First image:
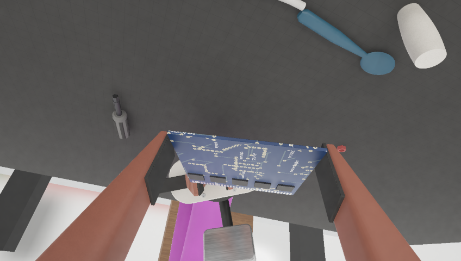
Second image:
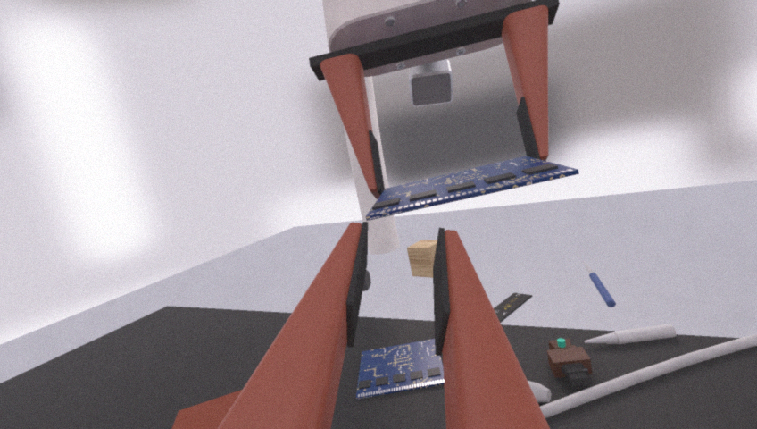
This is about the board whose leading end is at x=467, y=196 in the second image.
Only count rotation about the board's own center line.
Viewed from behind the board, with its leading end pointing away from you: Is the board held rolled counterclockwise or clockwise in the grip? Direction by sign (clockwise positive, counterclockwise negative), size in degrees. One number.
2
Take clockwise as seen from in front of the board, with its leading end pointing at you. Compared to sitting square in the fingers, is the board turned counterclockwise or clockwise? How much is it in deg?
2° counterclockwise
